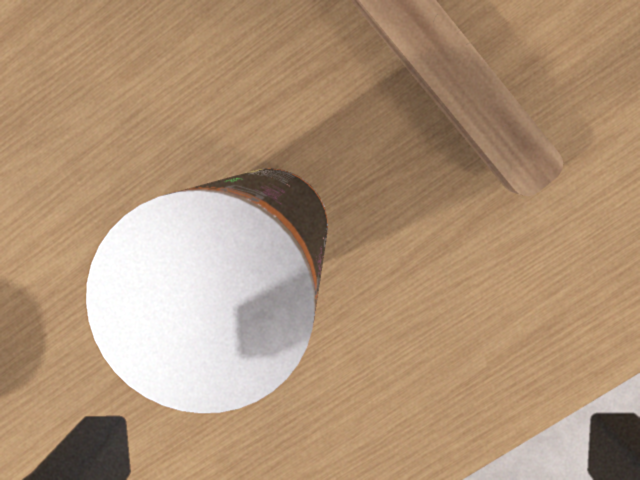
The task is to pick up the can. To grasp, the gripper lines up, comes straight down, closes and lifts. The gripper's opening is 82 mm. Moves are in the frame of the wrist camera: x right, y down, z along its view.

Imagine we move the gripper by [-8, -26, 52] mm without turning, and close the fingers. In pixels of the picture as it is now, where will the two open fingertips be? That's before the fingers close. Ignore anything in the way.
[163, 282] and [463, 277]

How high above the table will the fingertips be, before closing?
109 mm

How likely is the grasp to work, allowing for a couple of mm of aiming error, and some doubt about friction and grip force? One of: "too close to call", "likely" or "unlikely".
unlikely
